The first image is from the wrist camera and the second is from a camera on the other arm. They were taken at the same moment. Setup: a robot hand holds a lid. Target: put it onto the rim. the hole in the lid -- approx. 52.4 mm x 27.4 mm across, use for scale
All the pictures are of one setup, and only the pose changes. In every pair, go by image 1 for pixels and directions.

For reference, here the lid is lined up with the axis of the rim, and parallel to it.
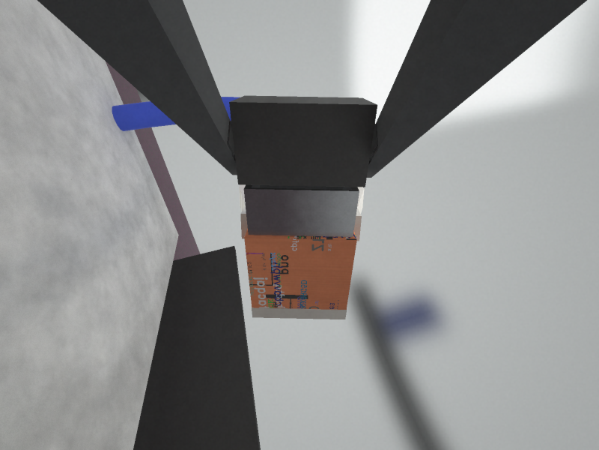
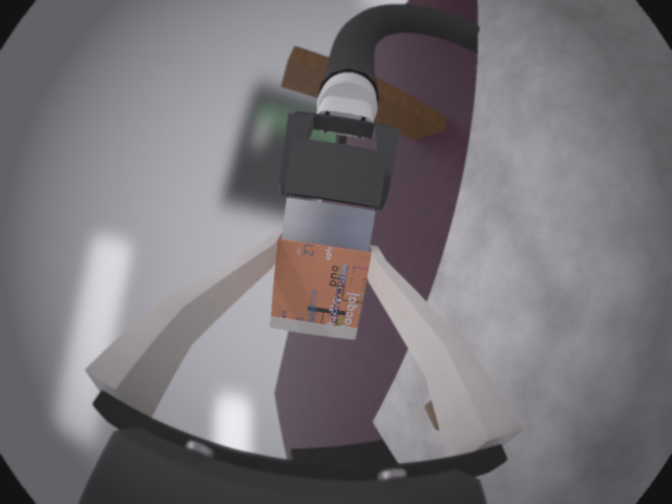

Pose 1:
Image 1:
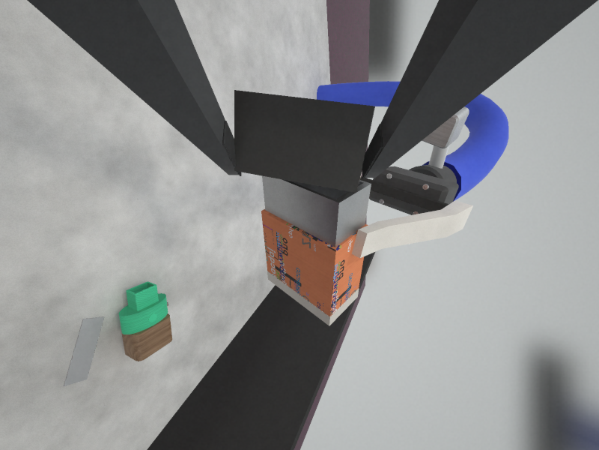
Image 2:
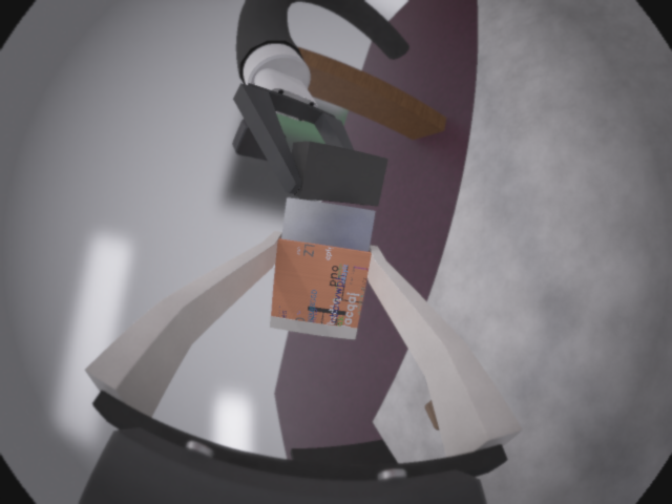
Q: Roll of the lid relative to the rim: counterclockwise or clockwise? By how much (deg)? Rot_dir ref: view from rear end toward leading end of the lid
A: 28 deg counterclockwise

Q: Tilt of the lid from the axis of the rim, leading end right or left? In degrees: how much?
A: 6 deg left

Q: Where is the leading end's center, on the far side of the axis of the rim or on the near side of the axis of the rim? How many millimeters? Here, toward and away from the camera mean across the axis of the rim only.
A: 6.8 mm to the near side

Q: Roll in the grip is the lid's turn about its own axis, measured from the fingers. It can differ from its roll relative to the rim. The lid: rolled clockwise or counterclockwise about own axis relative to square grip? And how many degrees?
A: 14 deg clockwise

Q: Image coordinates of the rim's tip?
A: (313, 177)

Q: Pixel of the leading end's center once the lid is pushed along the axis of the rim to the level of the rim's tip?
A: (301, 182)

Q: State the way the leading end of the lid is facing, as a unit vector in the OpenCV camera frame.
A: [-0.11, 0.90, 0.43]

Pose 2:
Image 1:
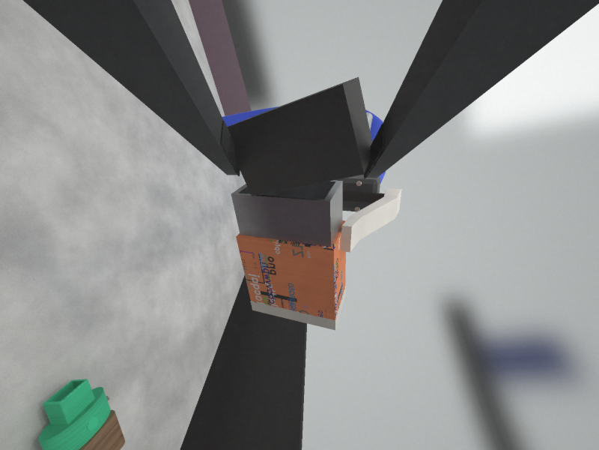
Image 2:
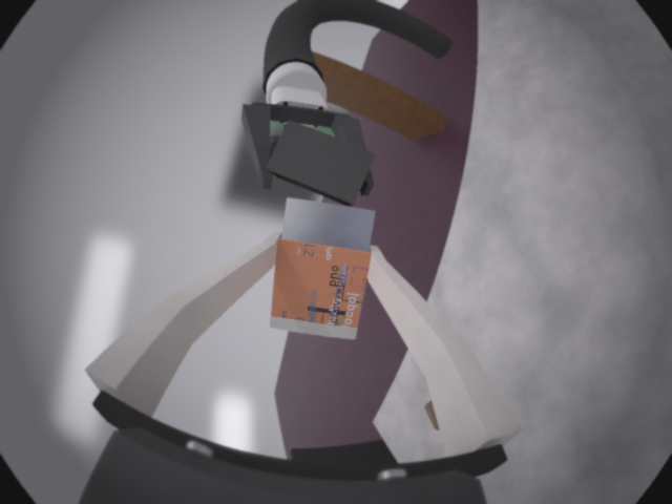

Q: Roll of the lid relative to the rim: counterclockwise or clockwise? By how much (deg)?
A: 1 deg clockwise

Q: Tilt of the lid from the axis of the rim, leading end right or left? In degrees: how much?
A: 14 deg right

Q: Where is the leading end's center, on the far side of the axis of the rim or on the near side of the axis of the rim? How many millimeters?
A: 5.3 mm to the near side

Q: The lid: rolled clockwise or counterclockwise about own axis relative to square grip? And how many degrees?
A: 21 deg clockwise

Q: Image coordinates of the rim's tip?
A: (287, 187)

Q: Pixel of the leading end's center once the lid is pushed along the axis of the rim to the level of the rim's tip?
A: (313, 189)

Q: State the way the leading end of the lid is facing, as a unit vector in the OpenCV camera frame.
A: [0.32, 0.85, 0.42]

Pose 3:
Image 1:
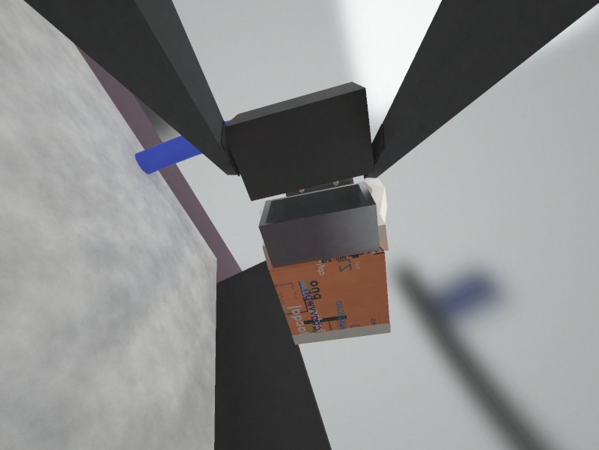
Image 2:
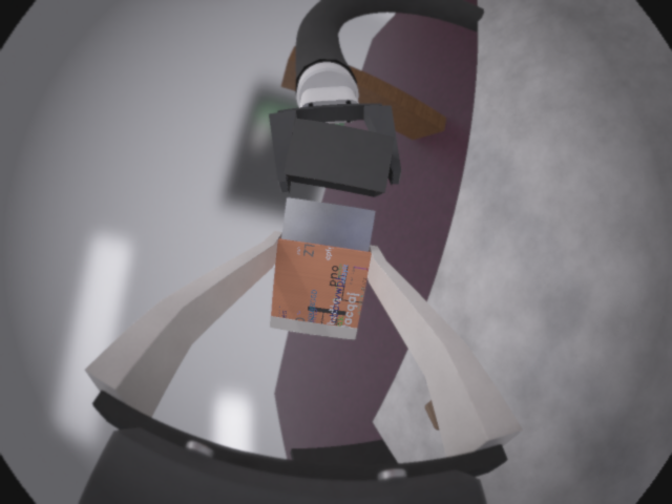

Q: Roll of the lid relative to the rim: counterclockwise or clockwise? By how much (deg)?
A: 0 deg

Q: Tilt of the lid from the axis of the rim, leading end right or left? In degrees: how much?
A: 2 deg right

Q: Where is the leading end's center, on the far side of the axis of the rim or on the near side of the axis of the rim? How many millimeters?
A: 9.0 mm to the far side

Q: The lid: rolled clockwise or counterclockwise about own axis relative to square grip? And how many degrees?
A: 0 deg

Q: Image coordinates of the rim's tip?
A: (314, 202)

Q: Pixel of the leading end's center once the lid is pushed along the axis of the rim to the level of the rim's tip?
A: (314, 194)

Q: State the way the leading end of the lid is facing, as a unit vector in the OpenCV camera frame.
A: [0.25, 0.82, 0.52]

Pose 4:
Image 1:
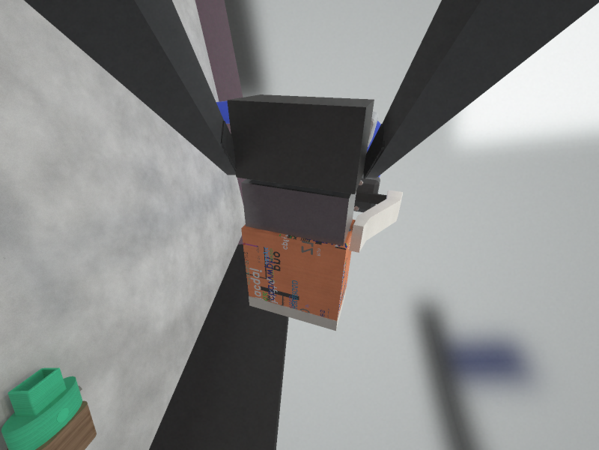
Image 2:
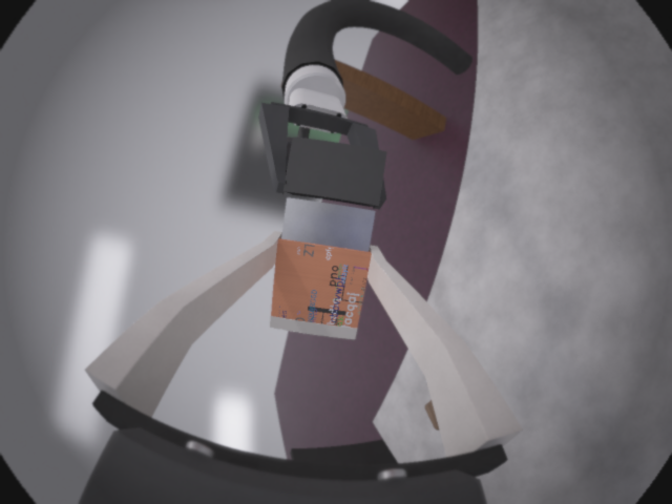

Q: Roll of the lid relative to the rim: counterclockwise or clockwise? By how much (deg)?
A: 0 deg

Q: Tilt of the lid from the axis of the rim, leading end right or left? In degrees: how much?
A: 0 deg

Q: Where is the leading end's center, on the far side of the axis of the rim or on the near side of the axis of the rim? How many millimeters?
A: 0.3 mm to the near side

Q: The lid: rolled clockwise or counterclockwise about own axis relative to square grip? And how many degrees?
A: 18 deg clockwise

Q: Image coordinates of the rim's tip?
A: (301, 180)

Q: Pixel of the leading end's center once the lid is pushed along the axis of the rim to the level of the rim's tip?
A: (302, 180)

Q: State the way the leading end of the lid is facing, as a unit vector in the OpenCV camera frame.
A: [-0.01, 0.86, 0.51]
